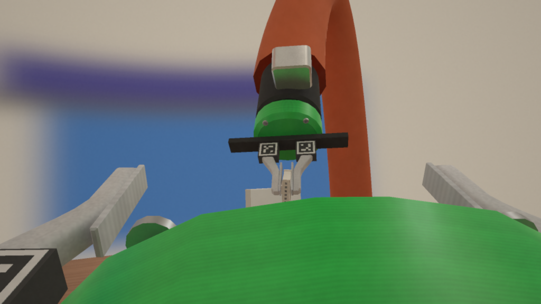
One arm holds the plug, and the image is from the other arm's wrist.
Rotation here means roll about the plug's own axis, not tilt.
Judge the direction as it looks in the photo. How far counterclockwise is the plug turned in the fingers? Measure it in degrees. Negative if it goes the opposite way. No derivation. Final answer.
-5
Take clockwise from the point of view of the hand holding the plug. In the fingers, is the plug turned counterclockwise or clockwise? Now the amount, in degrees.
counterclockwise, 5°
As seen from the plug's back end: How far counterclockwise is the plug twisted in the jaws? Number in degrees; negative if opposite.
5
